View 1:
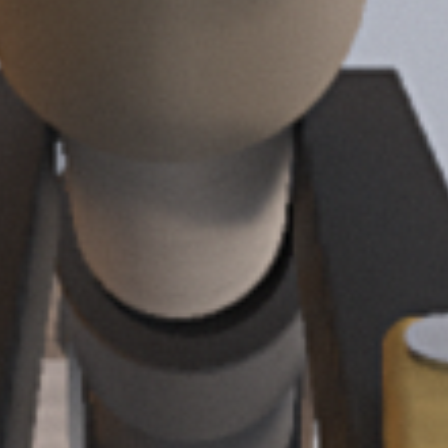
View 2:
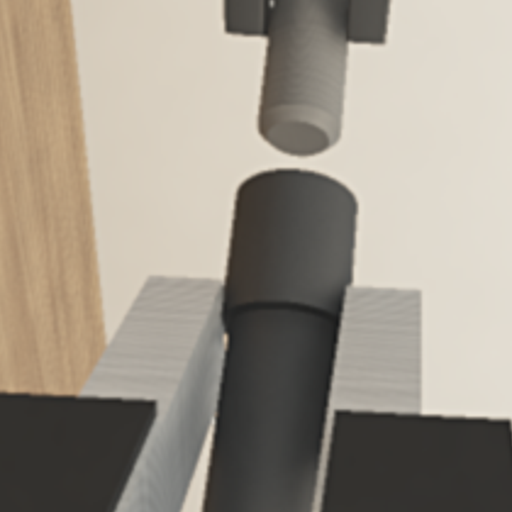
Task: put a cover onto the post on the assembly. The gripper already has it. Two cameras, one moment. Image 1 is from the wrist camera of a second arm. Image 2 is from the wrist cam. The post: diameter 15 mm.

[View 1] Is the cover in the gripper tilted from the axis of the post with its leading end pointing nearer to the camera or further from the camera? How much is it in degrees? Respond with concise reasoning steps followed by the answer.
Leading end at (189, 222)
50 mm back along its center line: (192, 370)
If it were straight, that would be at (192, 370)
The difference has a component of 0.0 px further from the camera
At about 11.71 px/mm, that's 0.0 / 11.71 = 0.0 mm
Its tail end leans asin(0.0 / 50) = 0° that way
So: 0°
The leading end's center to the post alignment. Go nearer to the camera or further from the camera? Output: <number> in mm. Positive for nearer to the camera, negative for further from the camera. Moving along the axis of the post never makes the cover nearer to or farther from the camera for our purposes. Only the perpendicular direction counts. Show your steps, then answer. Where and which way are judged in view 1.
View 1: leading end at (189, 222), post at (179, 211)
View 2: leading end at (297, 200), post at (298, 139)
Let g be the gap along the axis, d the offset away from view 1's camera, and s the offset to the right in view 1
s ≈ 0.7 mm
In view 1 it looks 0.8 mm out along the axis: 0.26 g - 0.97 d + 0.01 s = 0.8
In view 2 it looks 10.4 mm out along the axis: 0.83 g + 0.56 d - 0.05 s = 10.4
Solving: g = 11.1 mm, d = 2.2 mm
So: 2.2
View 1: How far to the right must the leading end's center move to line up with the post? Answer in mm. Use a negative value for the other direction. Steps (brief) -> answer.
Leading end at (189, 222), post at (179, 211)
Gap along the axis ≈ 11.2 mm
Pushed straight on, it lands at (188, 179)
Its miss has a component of 10.2 px to the right
Scale that way ≈ 14.01 px/mm
Offset = 10.2 / 14.01 = 0.7 mm
So: -0.7
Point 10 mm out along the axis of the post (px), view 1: (180, 248)
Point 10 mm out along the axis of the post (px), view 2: (293, 188)
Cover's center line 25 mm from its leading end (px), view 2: (284, 332)
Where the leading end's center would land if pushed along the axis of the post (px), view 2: (302, 146)
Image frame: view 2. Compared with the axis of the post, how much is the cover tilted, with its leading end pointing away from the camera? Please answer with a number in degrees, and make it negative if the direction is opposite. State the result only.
0
